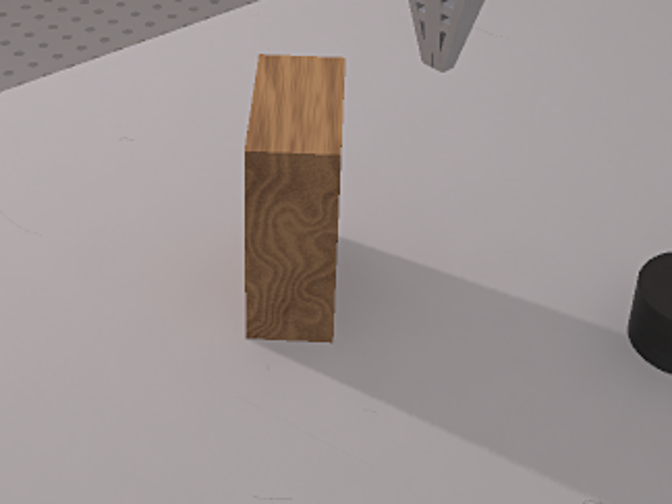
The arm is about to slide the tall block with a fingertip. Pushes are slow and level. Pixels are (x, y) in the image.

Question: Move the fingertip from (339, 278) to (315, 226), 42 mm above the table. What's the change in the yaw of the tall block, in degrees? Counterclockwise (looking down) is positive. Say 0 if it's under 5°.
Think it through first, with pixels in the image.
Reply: In the image, it goes mostly up.
The center of mass is at (295, 197). Projected to the push's height, it's at (295, 186).
The push's line passes through the center of mass.
Pushing up, through the center of mass, slides it with almost no turn.
Answer: 0
